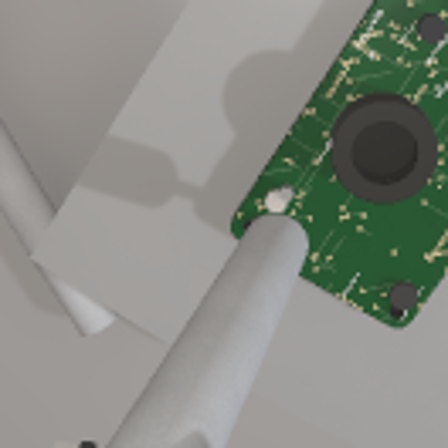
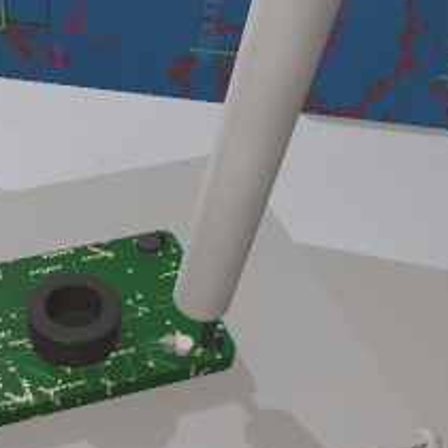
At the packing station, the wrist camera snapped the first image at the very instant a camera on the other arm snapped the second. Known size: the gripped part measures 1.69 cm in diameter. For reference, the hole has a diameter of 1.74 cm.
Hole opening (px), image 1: (384, 153)
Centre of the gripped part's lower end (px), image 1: (276, 243)
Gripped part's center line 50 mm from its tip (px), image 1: (238, 316)
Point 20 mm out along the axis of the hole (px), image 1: (390, 173)
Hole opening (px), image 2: (74, 305)
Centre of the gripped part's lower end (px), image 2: (201, 298)
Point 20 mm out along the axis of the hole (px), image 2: (73, 254)
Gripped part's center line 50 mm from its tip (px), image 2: (243, 165)
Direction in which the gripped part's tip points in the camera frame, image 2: [-0.13, 0.54, 0.83]
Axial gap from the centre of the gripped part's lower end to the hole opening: 2.9 mm
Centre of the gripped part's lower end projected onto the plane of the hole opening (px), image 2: (200, 305)
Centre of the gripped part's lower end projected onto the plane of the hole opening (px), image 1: (276, 240)
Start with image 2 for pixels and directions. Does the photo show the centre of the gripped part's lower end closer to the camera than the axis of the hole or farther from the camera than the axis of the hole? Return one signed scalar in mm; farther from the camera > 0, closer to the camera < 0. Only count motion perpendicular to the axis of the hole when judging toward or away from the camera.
3.5
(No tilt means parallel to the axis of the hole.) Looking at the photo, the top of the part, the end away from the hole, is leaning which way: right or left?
right
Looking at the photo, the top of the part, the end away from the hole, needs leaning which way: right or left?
left
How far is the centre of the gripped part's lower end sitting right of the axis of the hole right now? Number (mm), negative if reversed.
36.8
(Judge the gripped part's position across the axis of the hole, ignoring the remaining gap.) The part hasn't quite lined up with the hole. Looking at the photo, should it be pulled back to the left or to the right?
It should be pulled back to the left.
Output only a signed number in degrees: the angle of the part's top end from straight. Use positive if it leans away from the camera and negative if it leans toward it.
-4
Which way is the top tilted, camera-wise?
Toward the camera.
